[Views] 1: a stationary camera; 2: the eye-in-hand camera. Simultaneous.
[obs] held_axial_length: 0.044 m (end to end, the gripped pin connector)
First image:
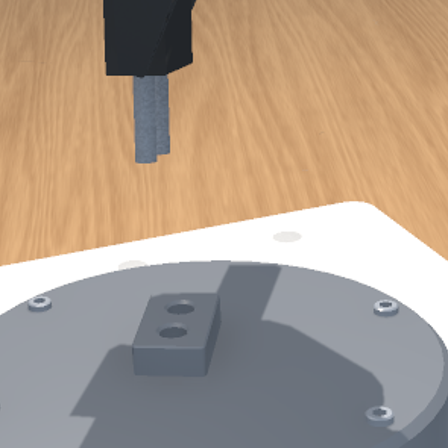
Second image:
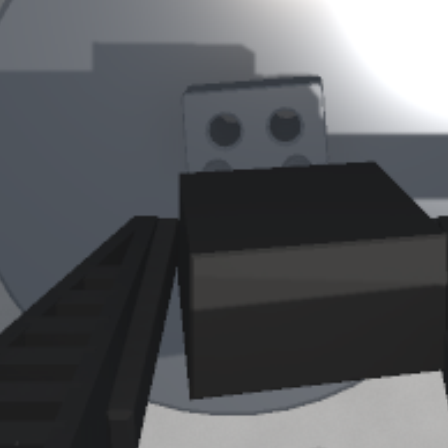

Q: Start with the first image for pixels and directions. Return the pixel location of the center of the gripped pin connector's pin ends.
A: (153, 157)

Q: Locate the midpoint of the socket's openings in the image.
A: (176, 318)

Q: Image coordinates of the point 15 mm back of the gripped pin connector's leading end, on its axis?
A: (151, 88)

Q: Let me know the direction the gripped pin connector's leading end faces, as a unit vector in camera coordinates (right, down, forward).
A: [0.04, 0.98, 0.20]

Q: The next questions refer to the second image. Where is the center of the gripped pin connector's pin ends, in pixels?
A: (257, 172)

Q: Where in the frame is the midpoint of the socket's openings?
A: (254, 129)

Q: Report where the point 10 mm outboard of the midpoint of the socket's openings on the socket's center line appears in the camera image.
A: (251, 143)

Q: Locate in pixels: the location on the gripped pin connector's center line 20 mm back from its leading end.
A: (280, 221)

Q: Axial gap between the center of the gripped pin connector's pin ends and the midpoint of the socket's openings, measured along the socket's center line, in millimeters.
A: 37.7 mm

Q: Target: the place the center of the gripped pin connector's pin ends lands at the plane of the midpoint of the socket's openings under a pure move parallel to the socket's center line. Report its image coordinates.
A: (267, 110)

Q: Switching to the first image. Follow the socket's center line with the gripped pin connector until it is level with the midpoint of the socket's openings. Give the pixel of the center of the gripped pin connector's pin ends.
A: (163, 313)

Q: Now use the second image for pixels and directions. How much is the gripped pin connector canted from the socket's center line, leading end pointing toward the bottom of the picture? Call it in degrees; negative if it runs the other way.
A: +0.6

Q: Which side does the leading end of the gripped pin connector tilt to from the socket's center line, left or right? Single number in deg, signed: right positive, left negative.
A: -11.2

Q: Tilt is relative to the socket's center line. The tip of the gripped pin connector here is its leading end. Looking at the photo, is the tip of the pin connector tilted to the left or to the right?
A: To the left.

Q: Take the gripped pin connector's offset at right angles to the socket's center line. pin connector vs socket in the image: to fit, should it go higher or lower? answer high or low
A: low

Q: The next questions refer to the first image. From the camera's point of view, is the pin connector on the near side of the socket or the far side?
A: The far side.

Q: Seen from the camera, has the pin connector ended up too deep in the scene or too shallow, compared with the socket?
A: Too deep
